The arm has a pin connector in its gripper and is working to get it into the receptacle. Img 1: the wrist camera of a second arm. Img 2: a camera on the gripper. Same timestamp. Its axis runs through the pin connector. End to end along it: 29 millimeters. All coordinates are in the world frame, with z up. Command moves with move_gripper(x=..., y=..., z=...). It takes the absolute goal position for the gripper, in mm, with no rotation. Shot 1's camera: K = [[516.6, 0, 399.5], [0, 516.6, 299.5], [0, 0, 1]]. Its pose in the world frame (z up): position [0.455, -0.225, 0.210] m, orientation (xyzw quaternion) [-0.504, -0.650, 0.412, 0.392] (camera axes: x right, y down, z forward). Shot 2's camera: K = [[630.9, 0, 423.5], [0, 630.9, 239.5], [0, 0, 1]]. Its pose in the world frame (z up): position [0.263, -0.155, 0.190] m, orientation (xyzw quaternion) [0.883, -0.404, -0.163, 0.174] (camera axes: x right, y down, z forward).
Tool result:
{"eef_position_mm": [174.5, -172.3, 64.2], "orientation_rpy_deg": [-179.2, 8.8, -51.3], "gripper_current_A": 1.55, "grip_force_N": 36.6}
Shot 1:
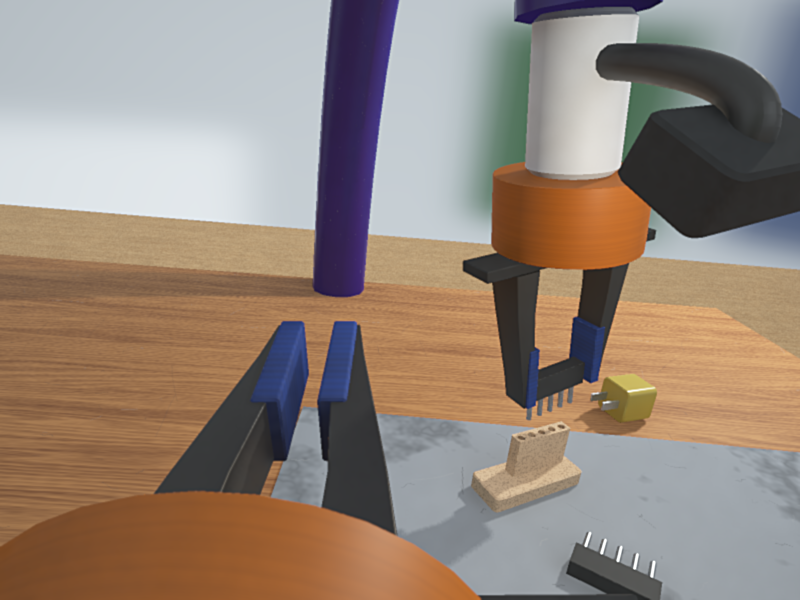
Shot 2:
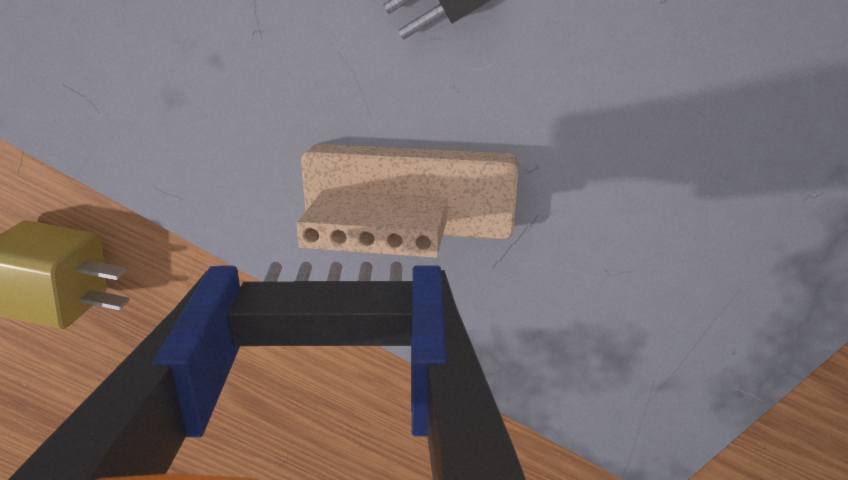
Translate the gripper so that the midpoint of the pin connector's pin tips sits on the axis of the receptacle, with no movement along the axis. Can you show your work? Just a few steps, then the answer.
Now at [174.5, -172.3, 64.2]
Move by [5.3, -2.7, 0.0]
x: 174.5 + 5.3 = 179.8
y: -172.3 - 2.7 = -175.0
z: 64.2 + 0.0 = 64.2
Answer: move_gripper(x=179.8, y=-175.0, z=64.2)
